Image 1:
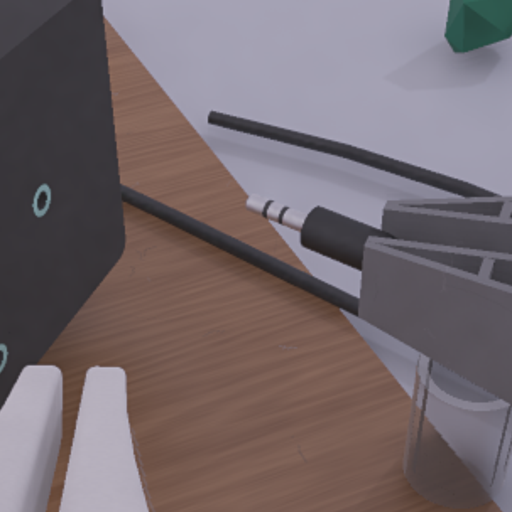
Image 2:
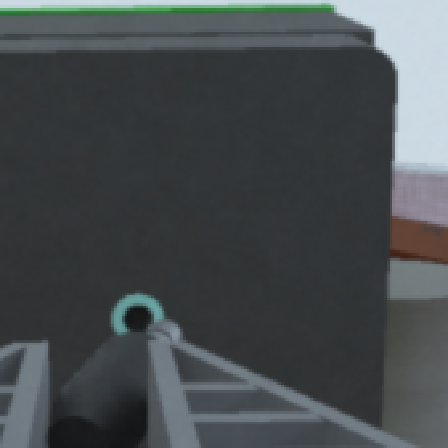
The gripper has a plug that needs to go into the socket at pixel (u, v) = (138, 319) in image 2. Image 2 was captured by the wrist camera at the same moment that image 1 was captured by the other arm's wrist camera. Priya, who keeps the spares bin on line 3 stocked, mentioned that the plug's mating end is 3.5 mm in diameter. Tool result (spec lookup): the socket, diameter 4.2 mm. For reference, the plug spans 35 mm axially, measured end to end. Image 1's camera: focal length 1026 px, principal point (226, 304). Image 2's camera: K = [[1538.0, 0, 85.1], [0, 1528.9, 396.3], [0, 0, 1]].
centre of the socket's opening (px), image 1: (41, 200)
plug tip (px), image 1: (249, 201)
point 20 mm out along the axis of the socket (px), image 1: (128, 221)
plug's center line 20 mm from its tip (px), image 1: (340, 238)
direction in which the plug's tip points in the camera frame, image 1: [-0.80, -0.38, 0.46]
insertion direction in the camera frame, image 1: [-0.92, -0.24, 0.30]
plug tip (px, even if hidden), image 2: (165, 334)
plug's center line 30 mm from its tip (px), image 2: (92, 427)
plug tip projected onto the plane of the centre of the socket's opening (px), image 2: (149, 241)
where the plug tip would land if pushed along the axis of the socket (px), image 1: (38, 154)

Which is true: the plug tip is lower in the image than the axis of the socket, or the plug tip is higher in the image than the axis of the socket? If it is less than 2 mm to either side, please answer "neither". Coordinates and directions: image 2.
higher

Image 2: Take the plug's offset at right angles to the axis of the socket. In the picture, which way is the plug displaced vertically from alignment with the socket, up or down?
Up

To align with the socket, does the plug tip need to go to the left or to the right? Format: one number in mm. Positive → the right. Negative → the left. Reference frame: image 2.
-1

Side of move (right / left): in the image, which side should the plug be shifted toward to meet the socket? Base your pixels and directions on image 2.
Left
